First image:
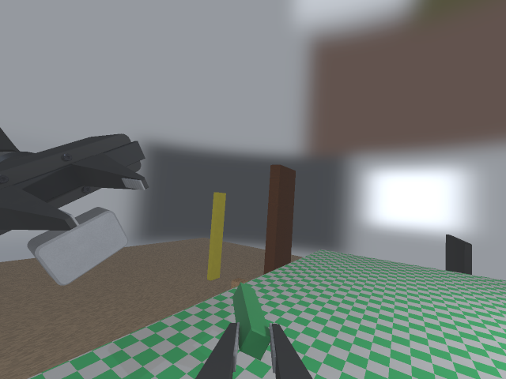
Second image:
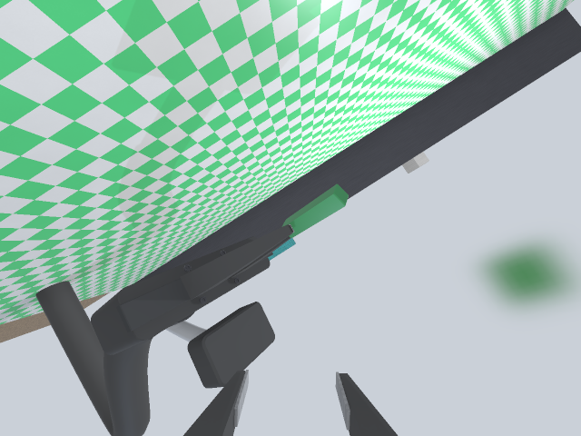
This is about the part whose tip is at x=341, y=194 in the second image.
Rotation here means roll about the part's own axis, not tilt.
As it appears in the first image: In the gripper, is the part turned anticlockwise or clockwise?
Clockwise
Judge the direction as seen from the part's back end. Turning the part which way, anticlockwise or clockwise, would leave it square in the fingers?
Anticlockwise
